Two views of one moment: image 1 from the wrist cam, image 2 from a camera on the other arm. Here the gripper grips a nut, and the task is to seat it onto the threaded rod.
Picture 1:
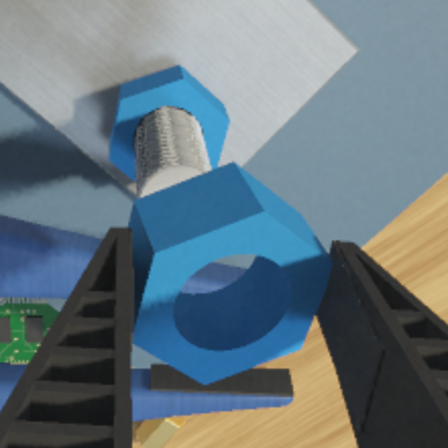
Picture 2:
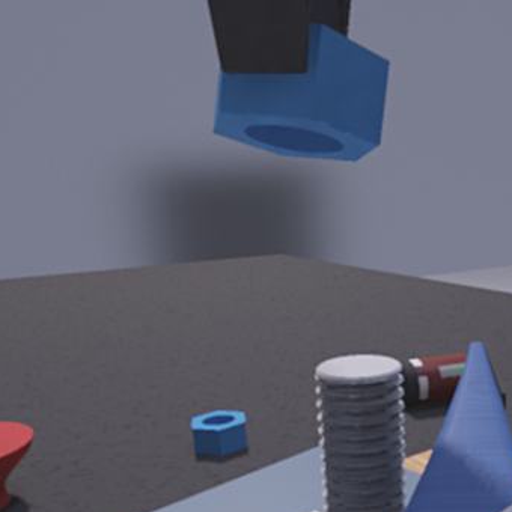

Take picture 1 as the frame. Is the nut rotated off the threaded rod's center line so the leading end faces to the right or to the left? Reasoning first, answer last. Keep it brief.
Leading end at (205, 249)
10 mm back along its center line: (221, 280)
If it were straight, that would be at (210, 273)
The difference has a component of 9.3 px to the right
At about 5.74 px/mm, that's 9.3 / 5.74 = 1.6 mm
Its tail end leans asin(1.6 / 10) = 9° that way, so its leading end points to the left
So: left
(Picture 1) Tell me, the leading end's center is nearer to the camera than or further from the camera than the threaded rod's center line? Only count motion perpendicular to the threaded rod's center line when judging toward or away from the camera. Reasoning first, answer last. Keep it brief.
Picture 1: leading end at (205, 249), threaded rod at (177, 203)
Picture 2: leading end at (294, 139), threaded rod at (358, 365)
Let g be the gap along the axis, d the offset away from picture 1's camera, and s the offset to the right in picture 1
s ≈ 4.4 mm
In picture 1 it looks 9.0 mm out along the axis: 0.39 g + 0.92 d - 0.02 s = 9.0
In picture 2 it looks 47.8 mm out along the axis: 0.97 g + 0.03 d + 0.26 s = 47.8
Solving: g = 48.4 mm, d = -10.7 mm
So: nearer
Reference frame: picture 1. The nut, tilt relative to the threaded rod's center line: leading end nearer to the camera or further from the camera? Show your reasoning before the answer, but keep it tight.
Leading end at (205, 249)
10 mm back along its center line: (221, 280)
If it were straight, that would be at (210, 273)
The difference has a component of 8.9 px further from the camera
At about 5.01 px/mm, that's 8.9 / 5.01 = 1.8 mm
Its tail end leans asin(1.8 / 10) = 10° that way, so its leading end points nearer to the camera
So: nearer
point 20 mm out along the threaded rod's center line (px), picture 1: (182, 239)
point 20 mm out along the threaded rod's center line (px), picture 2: (354, 276)
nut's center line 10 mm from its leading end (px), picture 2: (299, 91)
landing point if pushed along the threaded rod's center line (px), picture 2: (309, 364)
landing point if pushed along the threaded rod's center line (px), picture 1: (188, 159)
